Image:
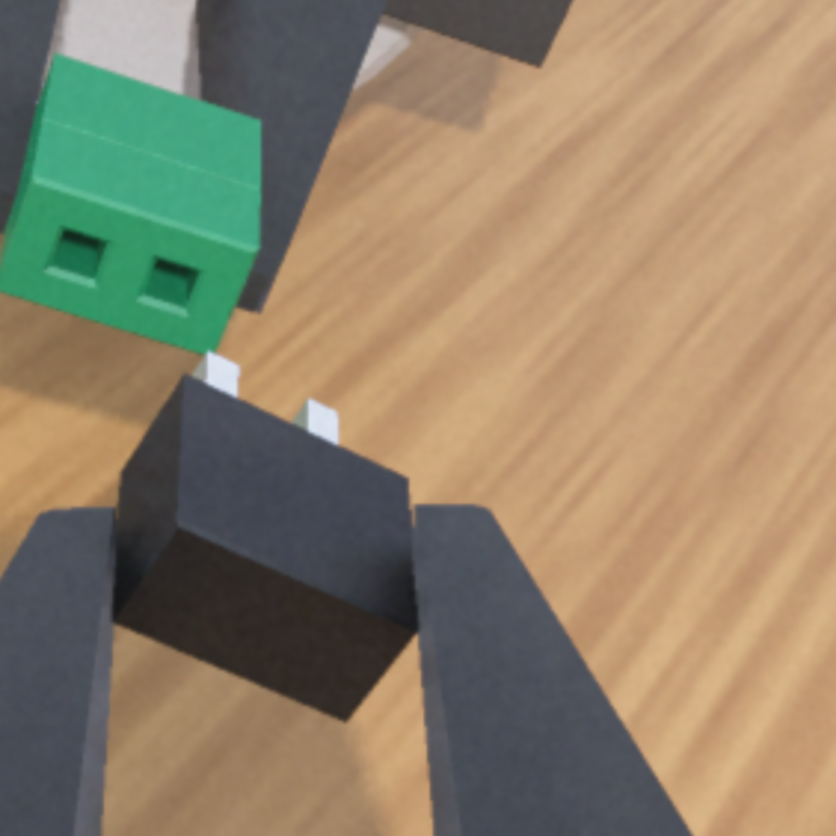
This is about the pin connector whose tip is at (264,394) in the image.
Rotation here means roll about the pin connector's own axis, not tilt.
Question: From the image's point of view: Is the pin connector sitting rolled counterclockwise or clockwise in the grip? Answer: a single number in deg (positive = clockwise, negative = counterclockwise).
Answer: 29.9
